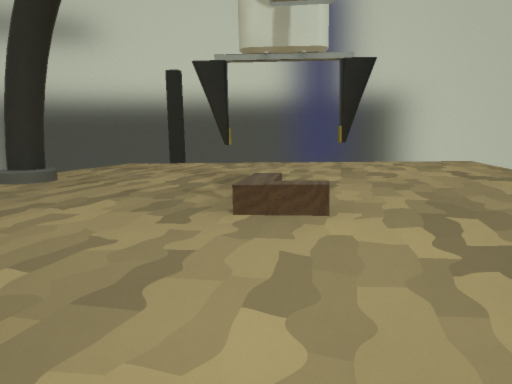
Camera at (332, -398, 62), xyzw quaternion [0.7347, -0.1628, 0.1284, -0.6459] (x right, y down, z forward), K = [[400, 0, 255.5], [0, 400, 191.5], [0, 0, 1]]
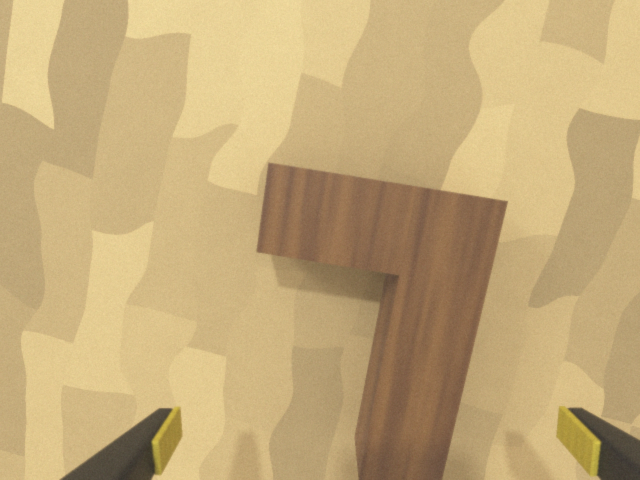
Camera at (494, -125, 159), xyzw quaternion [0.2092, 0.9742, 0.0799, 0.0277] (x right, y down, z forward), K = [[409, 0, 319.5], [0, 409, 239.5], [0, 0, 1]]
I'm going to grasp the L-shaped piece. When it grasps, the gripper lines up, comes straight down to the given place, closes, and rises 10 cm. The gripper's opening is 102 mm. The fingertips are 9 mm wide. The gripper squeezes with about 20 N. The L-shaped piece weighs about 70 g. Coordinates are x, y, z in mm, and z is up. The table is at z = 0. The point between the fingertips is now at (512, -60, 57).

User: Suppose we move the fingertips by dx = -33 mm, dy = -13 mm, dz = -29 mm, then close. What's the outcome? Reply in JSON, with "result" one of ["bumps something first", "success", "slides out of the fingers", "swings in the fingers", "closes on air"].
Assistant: {"result": "closes on air"}

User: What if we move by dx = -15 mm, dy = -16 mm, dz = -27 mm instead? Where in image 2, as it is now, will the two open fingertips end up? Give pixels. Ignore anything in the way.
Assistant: (228, 316) and (540, 314)
